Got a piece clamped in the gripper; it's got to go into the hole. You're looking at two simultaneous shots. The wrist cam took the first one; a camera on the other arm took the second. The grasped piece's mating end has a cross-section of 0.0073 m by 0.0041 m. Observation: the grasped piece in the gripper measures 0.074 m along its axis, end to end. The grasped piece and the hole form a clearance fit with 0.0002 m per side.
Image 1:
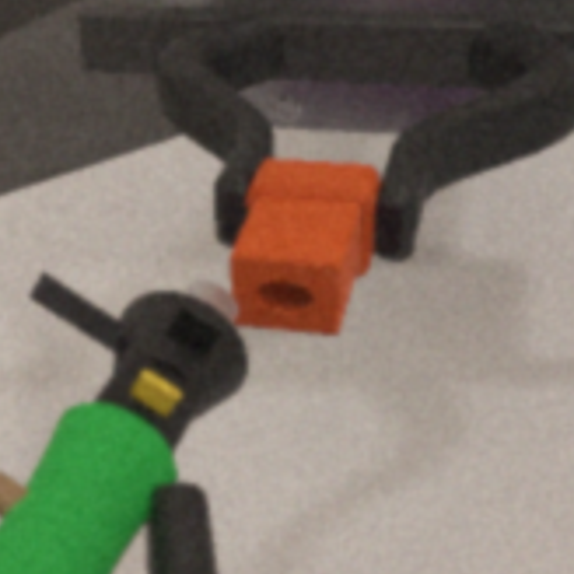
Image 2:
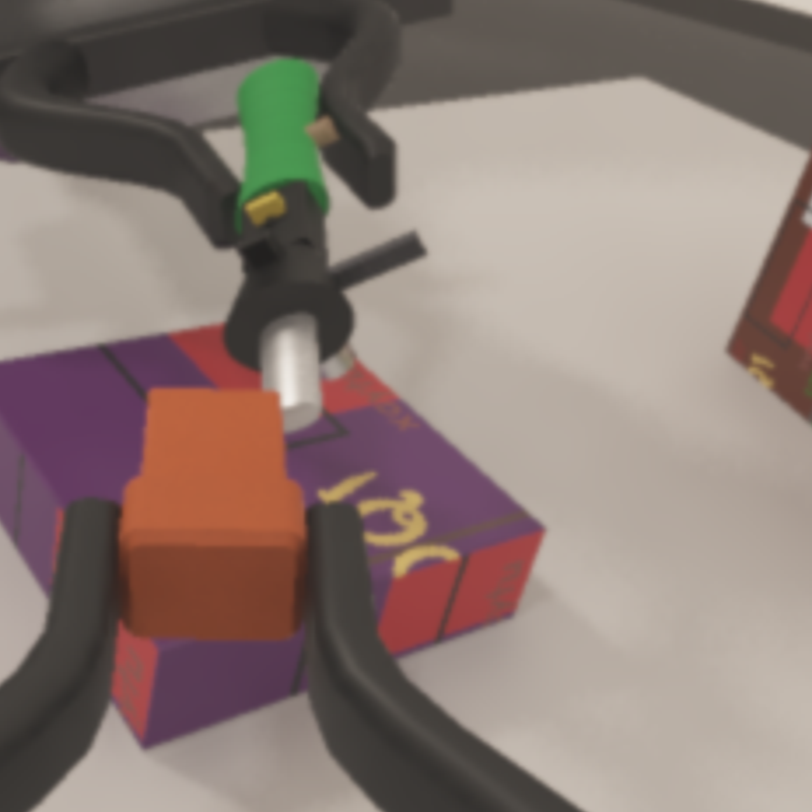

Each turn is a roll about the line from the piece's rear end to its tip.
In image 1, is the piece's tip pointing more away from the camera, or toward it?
Away
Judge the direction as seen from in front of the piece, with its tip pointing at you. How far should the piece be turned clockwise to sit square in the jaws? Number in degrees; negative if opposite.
25
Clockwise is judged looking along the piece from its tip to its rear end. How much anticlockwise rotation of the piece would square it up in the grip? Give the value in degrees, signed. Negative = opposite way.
-25
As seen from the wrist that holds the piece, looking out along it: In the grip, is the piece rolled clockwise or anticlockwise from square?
Clockwise
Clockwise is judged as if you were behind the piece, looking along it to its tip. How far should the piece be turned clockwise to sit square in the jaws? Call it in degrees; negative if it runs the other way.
-25
